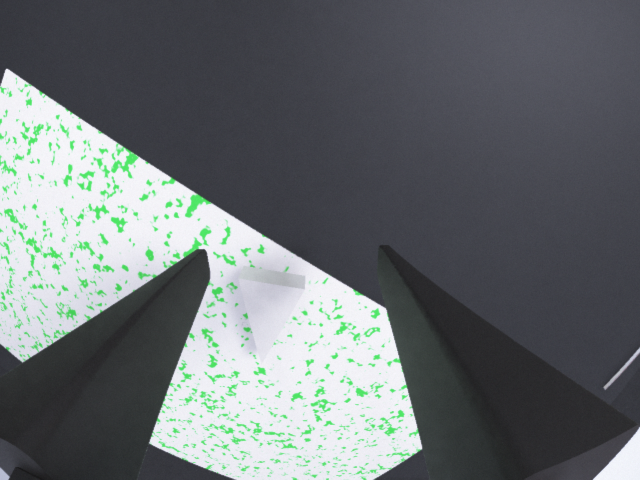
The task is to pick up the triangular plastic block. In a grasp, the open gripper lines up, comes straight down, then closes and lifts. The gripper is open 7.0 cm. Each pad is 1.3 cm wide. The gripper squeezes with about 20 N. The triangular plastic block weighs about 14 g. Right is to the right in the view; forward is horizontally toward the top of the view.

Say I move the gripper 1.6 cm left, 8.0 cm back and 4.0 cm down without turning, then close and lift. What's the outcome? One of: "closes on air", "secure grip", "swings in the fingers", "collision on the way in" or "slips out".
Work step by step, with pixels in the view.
Open fingertips: (222, 343) and (330, 344)
Their height above the table: 0.3 cm
Way in: clear.
The fingers overlap it by 1.2 cm from their tips.
Width at the pads: 0.8 cm
Once gripped, the pads press on it about 15° from head-on.
Weight: about 14 g
Center of mass: (269, 307), 3.3 cm horizontally from the middle of where it's gripped
The pads can hold that.
Answer: secure grip

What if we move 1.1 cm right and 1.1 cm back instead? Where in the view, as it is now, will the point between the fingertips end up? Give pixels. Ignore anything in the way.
(320, 285)

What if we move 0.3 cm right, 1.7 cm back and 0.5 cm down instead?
(301, 291)

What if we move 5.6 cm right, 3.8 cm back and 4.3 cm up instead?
(440, 399)

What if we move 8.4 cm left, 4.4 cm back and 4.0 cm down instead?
(163, 296)

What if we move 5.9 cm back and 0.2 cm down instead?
(297, 363)

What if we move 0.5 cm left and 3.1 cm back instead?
(284, 323)

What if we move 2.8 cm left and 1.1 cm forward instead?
(221, 237)

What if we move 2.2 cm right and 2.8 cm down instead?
(340, 235)
